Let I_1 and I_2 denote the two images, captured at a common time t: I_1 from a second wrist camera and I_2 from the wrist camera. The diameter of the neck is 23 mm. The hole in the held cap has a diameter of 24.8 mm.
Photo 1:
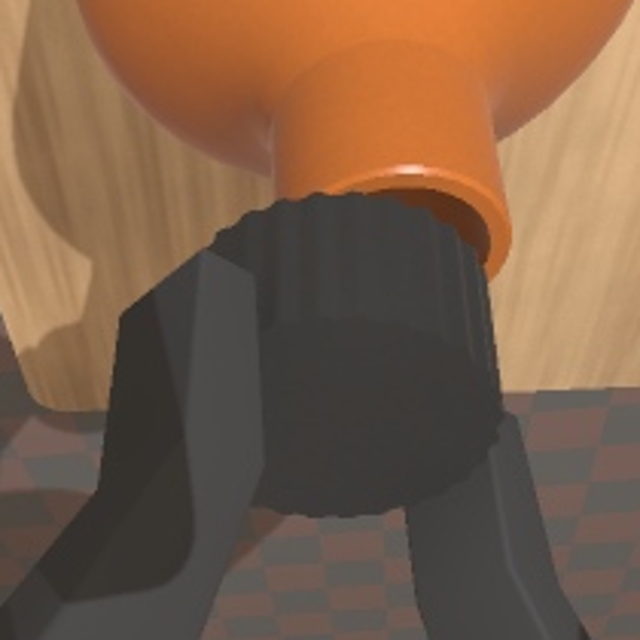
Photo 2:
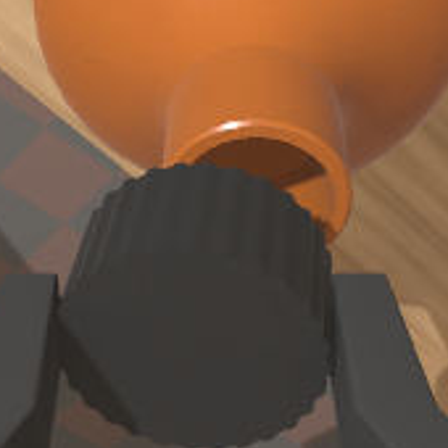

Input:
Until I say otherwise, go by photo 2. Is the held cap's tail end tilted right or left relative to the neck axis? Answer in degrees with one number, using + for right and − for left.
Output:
-5
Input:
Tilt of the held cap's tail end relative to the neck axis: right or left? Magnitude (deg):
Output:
left, 5 deg
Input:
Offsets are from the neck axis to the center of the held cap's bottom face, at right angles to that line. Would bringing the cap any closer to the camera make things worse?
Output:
No
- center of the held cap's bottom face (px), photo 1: (332, 310)
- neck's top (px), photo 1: (392, 257)
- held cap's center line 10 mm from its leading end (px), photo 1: (334, 392)
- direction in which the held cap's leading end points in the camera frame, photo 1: [0.05, -0.82, 0.56]
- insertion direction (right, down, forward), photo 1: [0.00, -0.86, 0.50]
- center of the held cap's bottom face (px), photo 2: (205, 265)
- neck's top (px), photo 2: (255, 202)
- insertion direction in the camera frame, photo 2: [0.04, -0.54, 0.84]
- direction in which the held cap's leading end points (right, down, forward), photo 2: [0.12, -0.52, 0.84]
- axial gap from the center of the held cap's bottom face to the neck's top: 7.6 mm
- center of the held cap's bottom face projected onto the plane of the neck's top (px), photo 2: (207, 222)
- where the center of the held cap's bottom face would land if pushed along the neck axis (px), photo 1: (327, 249)
